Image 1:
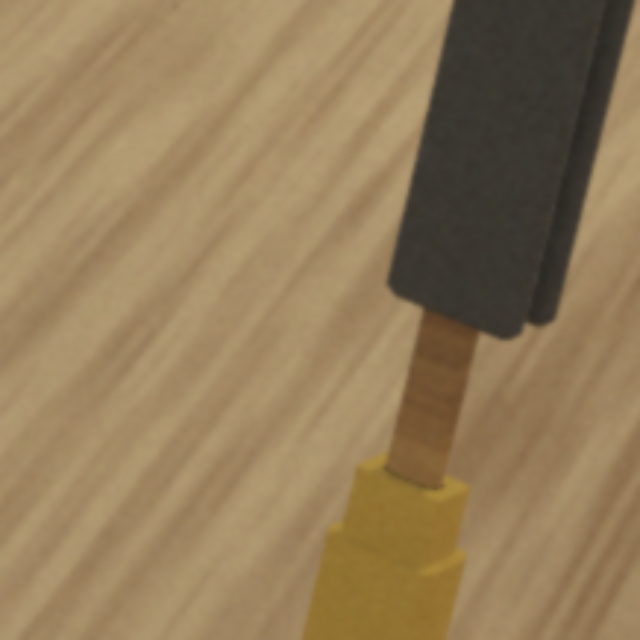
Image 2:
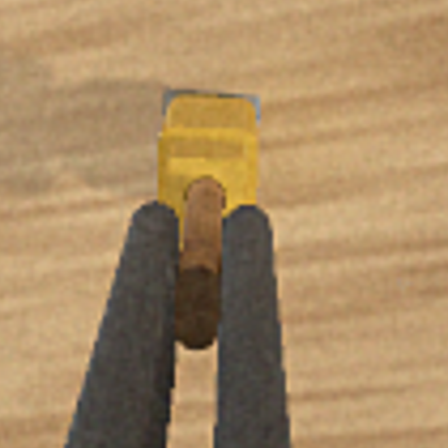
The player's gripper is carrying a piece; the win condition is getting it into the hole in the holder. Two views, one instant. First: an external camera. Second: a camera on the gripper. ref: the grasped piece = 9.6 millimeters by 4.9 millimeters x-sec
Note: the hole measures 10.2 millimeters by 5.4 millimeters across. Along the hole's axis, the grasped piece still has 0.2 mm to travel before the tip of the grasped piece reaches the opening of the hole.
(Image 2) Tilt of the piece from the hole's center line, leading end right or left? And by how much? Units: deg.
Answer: 0°
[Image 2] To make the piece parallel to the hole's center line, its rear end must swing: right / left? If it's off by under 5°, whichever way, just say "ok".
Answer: ok
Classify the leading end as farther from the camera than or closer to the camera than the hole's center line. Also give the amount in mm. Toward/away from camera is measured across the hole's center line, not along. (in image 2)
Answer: 0 mm
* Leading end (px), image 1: (413, 474)
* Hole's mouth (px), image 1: (413, 476)
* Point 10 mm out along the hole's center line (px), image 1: (428, 416)
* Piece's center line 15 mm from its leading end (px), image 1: (435, 384)
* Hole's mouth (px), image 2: (205, 213)
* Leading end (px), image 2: (205, 213)
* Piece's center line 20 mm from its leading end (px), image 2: (201, 256)
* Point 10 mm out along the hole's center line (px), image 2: (203, 233)
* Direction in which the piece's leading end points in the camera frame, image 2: [0.03, -0.18, 0.98]
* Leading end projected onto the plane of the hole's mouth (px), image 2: (205, 212)
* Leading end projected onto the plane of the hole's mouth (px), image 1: (413, 475)
